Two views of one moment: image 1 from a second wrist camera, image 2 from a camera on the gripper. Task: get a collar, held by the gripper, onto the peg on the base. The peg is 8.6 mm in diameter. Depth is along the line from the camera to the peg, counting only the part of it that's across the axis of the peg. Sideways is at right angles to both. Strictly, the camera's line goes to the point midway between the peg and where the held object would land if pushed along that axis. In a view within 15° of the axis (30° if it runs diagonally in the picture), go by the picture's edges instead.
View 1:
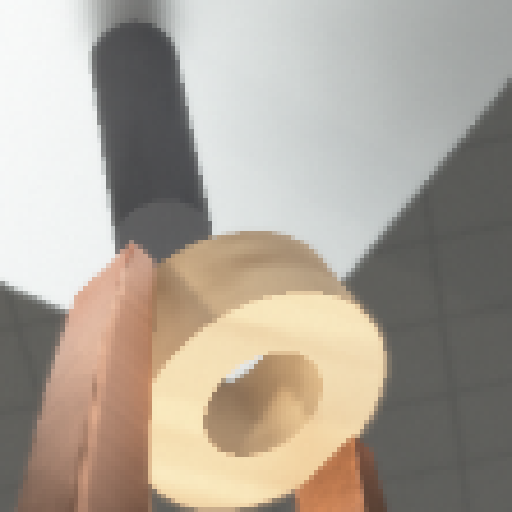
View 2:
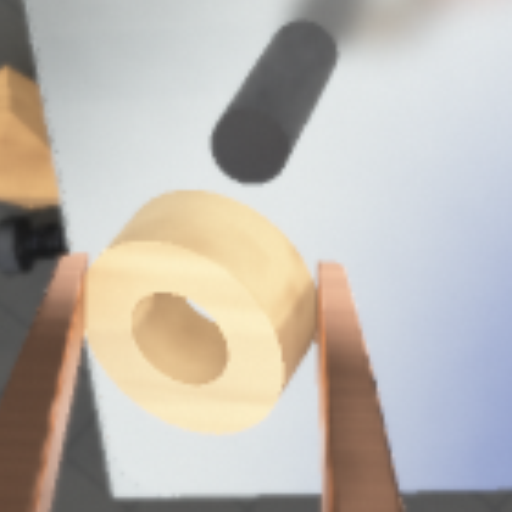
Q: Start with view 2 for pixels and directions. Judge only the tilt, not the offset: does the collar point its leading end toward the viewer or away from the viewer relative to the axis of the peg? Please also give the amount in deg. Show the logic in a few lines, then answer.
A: If it were straight, the collar would be seen about 30° from end-on
It's seen about 46° from end-on
Its rear end leans 46 - 30 = 16° away from the viewer, so its leading end points toward the viewer
So: toward, 16 degrees
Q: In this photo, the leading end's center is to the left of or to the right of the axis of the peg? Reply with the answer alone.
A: right
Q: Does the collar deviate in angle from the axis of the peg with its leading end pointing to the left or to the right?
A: right
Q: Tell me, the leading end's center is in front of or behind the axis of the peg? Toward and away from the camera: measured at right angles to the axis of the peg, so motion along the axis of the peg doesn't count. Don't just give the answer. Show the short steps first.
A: View 2: leading end at (220,282), peg at (249,146)
View 1: leading end at (218,338), peg at (164,240)
Let g be the gap along the axis, d the offset away from view 2's camera, and s the offset to the right in view 2
s ≈ 4.0 mm
In view 2 it looks 12.1 mm out along the axis: 0.43 g + 0.9 d - 0.02 s = 12.1
In view 1 it looks 8.2 mm out along the axis: 0.6 g - 0.19 d - 0.78 s = 8.2
Solving: g = 20.1 mm, d = 3.9 mm
So: behind
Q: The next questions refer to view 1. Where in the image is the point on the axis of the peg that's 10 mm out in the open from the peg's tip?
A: (176,312)
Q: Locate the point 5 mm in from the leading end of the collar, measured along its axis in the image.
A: (244,376)
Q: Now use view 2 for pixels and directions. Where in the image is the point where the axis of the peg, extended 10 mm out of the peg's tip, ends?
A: (227,185)
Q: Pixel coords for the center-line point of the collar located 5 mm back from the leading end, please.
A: (196,314)
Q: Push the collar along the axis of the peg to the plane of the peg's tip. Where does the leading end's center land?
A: (265,195)
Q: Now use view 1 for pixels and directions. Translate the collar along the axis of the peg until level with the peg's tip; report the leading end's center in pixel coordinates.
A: (190,191)
